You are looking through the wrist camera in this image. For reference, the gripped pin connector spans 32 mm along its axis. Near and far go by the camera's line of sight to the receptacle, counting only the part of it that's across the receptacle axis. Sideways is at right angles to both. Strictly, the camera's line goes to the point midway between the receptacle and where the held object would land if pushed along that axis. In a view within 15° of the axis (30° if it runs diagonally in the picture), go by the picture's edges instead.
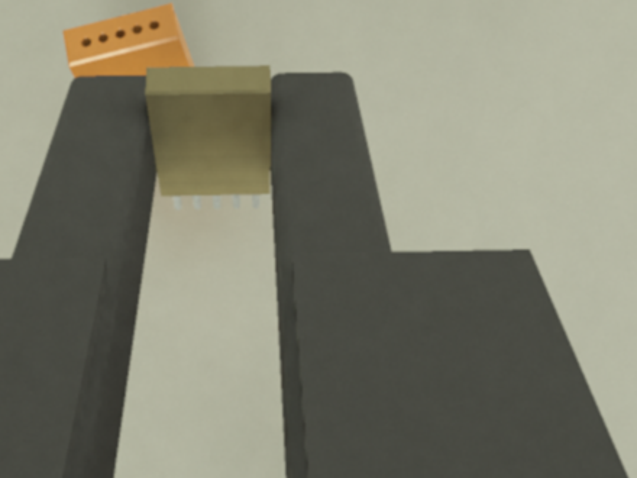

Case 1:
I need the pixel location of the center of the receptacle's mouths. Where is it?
(120, 33)

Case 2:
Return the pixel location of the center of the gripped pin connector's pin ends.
(217, 205)

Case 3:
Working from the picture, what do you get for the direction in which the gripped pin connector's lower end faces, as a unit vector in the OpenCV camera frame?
[-0.01, 0.49, 0.87]

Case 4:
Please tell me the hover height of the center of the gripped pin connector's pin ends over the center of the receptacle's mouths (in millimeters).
5.4

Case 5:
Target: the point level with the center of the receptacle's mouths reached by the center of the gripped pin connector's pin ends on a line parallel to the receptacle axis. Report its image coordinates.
(223, 221)

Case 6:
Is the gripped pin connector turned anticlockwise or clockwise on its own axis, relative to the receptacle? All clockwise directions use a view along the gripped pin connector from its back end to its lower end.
Clockwise

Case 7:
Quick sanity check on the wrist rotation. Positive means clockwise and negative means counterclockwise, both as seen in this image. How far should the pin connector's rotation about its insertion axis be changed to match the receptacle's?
-11°

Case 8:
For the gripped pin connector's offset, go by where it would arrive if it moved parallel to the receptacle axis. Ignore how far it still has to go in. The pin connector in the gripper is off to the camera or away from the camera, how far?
To the camera, 33.7 mm.

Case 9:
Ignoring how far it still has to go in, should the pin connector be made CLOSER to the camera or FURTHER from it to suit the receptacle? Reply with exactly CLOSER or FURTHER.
FURTHER

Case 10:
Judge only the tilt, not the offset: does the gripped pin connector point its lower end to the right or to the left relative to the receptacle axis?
Left

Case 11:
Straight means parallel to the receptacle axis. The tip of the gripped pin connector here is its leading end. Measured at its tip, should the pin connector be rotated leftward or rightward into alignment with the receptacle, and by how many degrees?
Rightward, 8°
